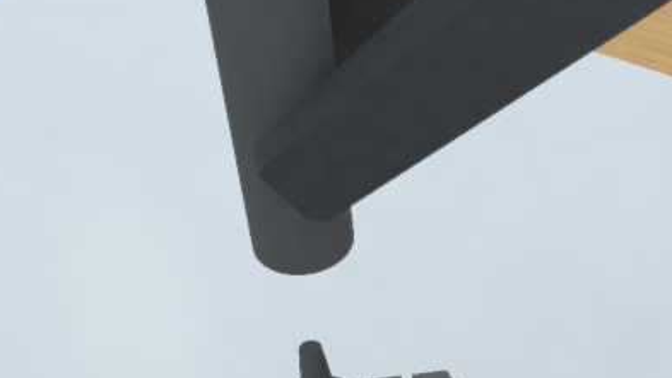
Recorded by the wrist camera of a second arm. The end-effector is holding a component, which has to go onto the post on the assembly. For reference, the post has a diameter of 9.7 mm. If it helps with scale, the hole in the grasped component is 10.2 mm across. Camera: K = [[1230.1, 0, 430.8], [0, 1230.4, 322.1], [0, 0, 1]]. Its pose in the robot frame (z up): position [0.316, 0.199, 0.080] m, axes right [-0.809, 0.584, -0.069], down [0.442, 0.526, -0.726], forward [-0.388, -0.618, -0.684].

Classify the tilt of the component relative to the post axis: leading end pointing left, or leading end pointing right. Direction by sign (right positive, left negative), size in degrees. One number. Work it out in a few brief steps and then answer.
Leading end at (303, 242)
30 mm back along its center line: (270, 20)
If it were straight, that would be at (262, 15)
The difference has a component of 6.4 px right
At about 9.89 px/mm, that's 6.4 / 9.89 = 0.6 mm
Its tail end leans asin(0.6 / 30) = 1° that way, so its leading end points left
Final answer: -1
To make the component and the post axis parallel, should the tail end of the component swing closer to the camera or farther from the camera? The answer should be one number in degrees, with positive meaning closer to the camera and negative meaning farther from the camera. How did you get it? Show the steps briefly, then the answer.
Leading end at (303, 242)
30 mm back along its center line: (270, 20)
If it were straight, that would be at (262, 15)
The difference has a component of 6.7 px closer to the camera
At about 4.86 px/mm, that's 6.7 / 4.86 = 1.4 mm
Its tail end leans asin(1.4 / 30) = 3° that way, so its leading end points farther from the camera
Final answer: -3
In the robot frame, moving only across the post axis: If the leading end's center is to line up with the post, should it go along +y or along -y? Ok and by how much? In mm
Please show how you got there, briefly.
Move right ≈ -1.6 mm, along [-0.91, 0.42, 0.00]
Move farther from the camera ≈ -4.0 mm, along [-0.42, -0.91, 0.00]
y: -1.6 × 0.42 + -4.0 × -0.91 = 3.0 mm
Final answer: 3.0 mm +y
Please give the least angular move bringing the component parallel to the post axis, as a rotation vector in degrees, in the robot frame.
[3, 0, 0]
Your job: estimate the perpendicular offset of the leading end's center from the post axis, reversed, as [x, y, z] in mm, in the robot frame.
[3.1, 3.0, 0.0]
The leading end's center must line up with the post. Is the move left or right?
left
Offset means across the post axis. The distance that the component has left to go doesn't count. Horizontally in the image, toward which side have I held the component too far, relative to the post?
The right.
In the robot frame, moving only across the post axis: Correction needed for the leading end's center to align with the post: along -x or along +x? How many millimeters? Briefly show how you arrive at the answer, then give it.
Move right ≈ -1.6 mm, along [-0.91, 0.42, 0.00]
Move farther from the camera ≈ -4.0 mm, along [-0.42, -0.91, 0.00]
x: -1.6 × -0.91 + -4.0 × -0.42 = 3.1 mm
Final answer: 3.1 mm +x
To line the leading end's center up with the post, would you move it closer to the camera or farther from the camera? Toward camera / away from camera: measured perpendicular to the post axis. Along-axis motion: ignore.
closer
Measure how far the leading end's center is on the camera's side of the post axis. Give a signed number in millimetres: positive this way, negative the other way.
-4.0
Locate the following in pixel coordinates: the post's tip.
(310, 348)
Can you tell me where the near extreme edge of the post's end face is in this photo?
(311, 356)
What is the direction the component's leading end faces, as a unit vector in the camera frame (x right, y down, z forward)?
[0.04, 0.70, 0.71]
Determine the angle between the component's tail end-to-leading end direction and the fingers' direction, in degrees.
58
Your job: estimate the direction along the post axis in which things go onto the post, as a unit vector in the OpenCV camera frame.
[0.07, 0.73, 0.68]
